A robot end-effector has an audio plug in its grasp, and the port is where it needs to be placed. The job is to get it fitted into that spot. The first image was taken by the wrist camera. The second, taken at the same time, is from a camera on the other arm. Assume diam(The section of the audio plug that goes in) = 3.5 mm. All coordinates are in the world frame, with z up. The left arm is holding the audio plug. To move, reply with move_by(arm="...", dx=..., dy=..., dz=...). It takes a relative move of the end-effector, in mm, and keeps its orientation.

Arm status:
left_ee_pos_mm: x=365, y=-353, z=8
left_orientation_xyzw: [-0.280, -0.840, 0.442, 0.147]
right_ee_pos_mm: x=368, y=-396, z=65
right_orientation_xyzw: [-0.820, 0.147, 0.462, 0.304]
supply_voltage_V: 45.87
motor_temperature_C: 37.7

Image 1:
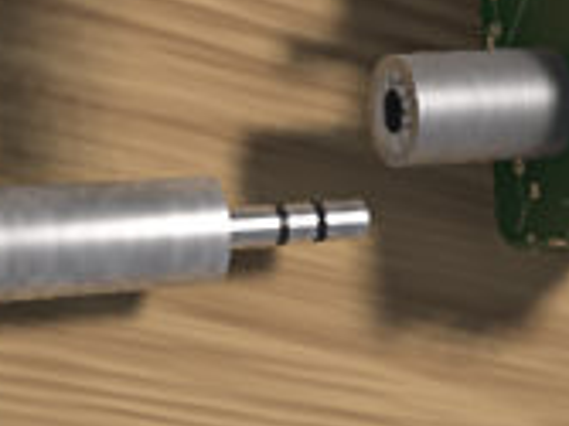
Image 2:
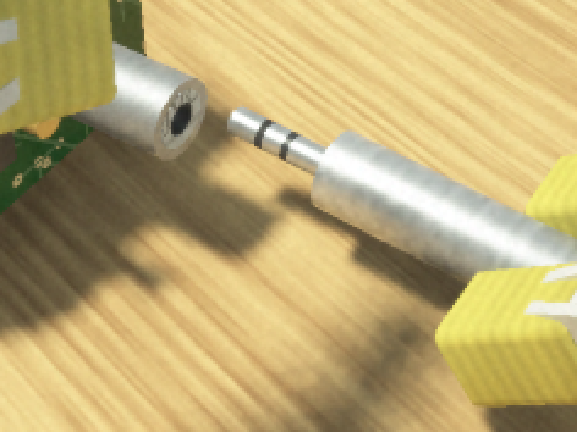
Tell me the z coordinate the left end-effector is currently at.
8

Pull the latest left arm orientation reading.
[-0.280, -0.840, 0.442, 0.147]
